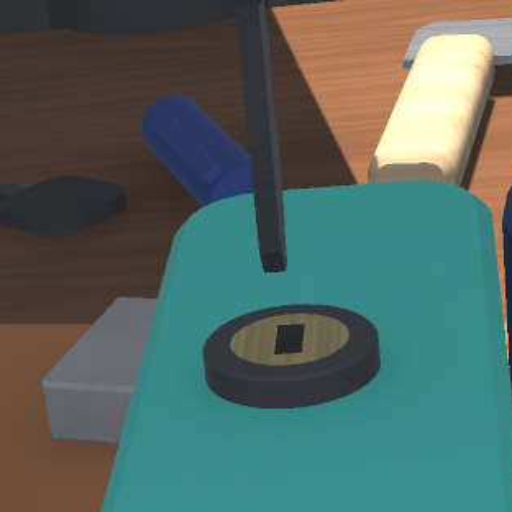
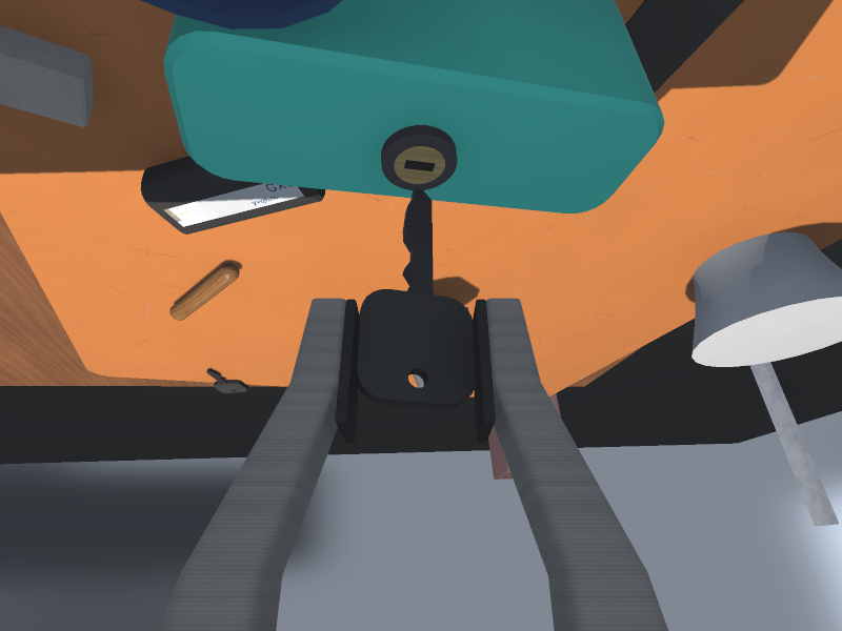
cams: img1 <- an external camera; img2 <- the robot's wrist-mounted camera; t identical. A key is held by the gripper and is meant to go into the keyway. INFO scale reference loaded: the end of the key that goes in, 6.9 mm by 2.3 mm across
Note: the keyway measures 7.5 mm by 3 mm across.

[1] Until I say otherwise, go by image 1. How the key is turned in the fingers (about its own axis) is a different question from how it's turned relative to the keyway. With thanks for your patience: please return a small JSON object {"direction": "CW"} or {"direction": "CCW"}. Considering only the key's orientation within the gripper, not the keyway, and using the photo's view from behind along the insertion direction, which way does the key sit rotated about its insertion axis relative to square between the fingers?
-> {"direction": "CW"}

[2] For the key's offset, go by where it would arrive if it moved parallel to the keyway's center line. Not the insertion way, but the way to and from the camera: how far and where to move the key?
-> 1 mm closer to the camera

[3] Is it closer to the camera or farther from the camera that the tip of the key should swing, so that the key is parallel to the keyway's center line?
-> Farther
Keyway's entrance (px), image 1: (289, 339)
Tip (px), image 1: (275, 269)
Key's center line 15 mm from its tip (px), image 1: (263, 133)
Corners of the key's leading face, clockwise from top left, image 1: (265, 266), (287, 265), (285, 271), (264, 272)
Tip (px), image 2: (416, 191)
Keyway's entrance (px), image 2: (419, 165)
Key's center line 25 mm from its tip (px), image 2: (416, 278)
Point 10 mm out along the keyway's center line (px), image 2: (422, 196)
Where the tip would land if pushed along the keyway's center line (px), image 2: (414, 167)
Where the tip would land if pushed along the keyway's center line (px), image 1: (282, 335)
